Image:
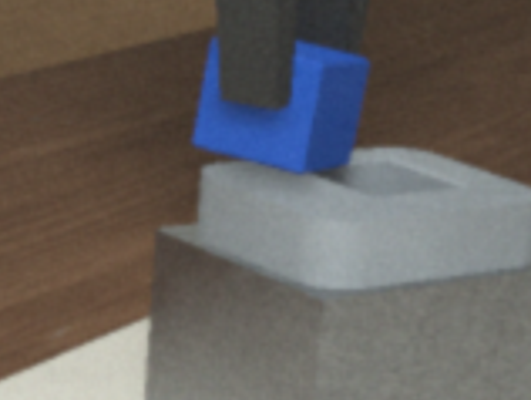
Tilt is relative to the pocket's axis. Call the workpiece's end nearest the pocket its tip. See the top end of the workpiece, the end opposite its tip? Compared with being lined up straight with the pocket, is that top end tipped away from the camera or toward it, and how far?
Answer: Away from the camera, 3.9 degrees.
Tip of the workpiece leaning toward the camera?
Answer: Yes
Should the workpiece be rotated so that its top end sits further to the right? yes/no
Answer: no
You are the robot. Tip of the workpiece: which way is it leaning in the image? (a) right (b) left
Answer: b
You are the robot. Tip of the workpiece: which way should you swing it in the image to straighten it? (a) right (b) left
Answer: a
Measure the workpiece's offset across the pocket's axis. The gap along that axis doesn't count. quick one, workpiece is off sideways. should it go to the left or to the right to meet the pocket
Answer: to the right
